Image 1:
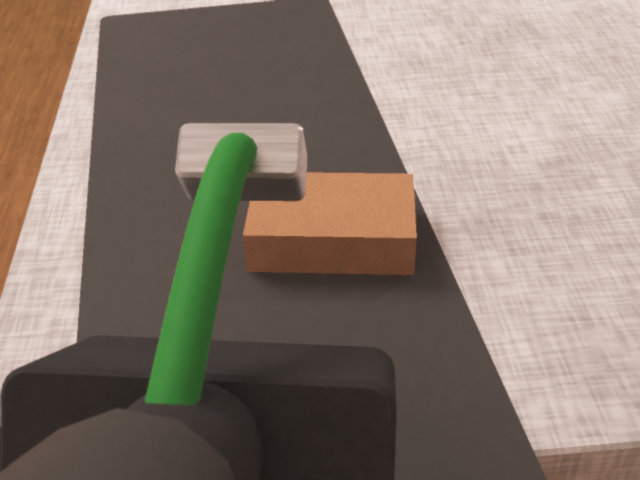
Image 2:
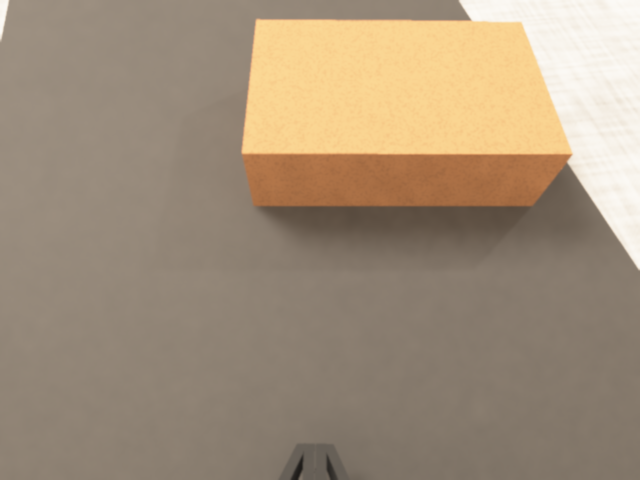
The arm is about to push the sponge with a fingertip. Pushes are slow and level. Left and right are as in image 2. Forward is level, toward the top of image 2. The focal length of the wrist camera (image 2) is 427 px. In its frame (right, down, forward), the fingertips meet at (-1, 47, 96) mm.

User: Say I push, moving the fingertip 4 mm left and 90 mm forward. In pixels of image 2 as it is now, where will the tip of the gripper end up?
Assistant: (304, 146)

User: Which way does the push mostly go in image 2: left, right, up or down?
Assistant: up

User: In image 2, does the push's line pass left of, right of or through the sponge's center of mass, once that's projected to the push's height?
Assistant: Left of it

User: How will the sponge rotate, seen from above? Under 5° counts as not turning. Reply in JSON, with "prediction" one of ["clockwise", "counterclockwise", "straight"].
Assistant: {"prediction": "clockwise"}

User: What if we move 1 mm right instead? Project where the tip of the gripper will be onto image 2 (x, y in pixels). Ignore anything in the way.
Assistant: (317, 451)

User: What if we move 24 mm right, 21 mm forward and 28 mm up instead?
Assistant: (441, 322)
